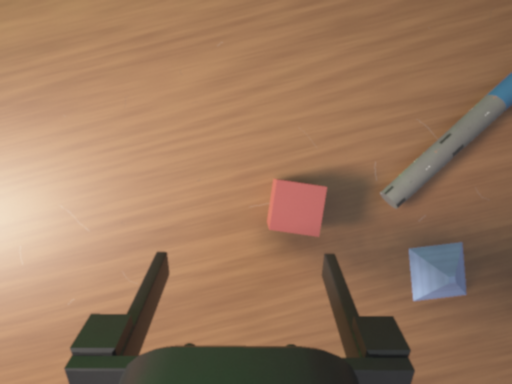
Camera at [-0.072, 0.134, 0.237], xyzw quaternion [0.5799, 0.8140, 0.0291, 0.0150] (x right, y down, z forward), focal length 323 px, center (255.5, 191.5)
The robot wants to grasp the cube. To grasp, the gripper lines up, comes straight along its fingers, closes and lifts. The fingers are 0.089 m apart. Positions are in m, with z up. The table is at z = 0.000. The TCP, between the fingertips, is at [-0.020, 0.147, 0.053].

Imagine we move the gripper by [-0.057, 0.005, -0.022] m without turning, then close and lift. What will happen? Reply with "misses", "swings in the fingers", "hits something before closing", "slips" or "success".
slips

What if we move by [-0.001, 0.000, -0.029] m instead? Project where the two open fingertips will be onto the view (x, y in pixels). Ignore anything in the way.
[180, 248] and [313, 249]

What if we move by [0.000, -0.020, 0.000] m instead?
[136, 251] and [290, 252]

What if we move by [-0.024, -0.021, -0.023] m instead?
[158, 207] and [296, 208]

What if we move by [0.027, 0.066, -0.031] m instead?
[260, 316] and [389, 317]
